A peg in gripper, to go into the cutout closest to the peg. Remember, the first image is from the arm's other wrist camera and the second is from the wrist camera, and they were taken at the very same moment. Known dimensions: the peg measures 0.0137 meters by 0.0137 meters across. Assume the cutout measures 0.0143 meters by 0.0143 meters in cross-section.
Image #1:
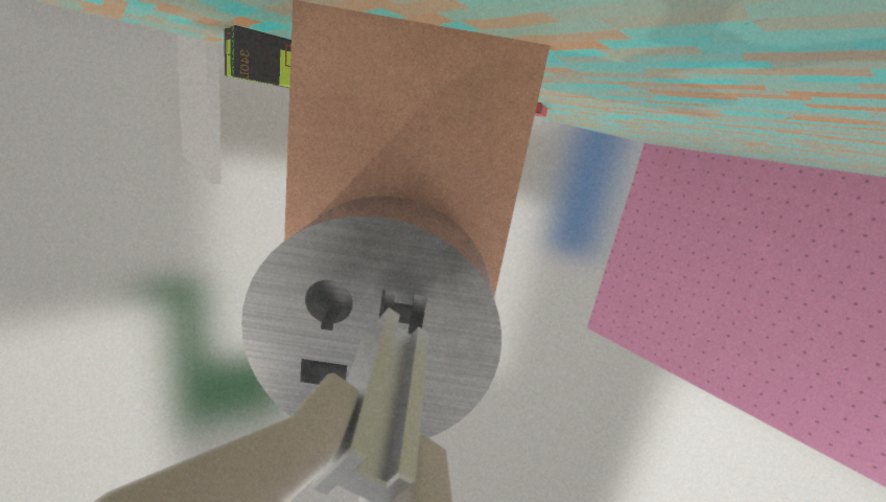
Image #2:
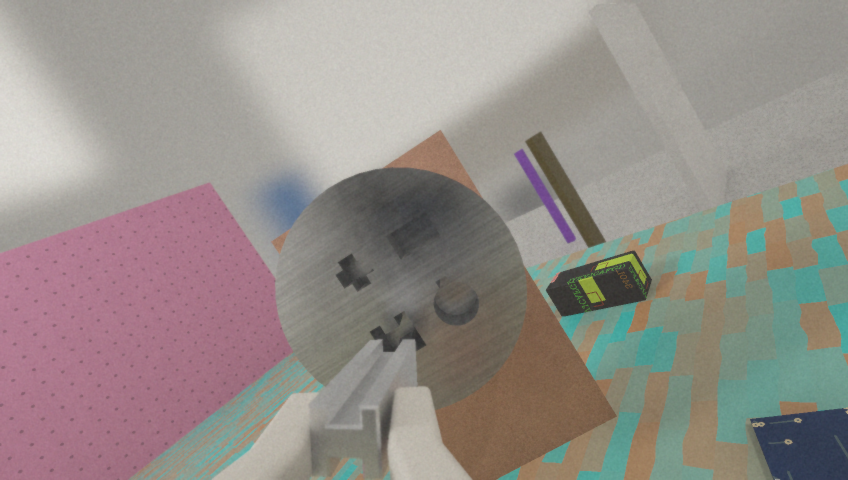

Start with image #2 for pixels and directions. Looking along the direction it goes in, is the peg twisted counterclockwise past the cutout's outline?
No.
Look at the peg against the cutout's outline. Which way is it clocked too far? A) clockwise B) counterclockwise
A
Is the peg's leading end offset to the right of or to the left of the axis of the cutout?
Right
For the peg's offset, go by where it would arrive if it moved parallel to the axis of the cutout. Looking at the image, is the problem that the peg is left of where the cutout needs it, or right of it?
It's right of it.
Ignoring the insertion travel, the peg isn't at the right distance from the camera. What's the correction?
Bring it closer to the camera.
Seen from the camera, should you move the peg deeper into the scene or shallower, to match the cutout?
Shallower
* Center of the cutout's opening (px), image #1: (401, 313)
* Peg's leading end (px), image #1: (395, 335)
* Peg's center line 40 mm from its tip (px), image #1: (365, 469)
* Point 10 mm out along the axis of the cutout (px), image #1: (398, 328)
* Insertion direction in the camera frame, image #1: [0.02, -0.31, 0.95]
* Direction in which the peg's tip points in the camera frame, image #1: [0.03, -0.43, 0.90]
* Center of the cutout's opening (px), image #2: (397, 338)
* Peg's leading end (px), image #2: (394, 361)
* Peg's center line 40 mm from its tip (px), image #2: (350, 433)
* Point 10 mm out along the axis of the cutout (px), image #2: (394, 350)
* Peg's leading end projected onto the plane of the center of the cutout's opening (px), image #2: (400, 341)
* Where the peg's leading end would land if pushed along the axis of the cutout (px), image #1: (401, 309)
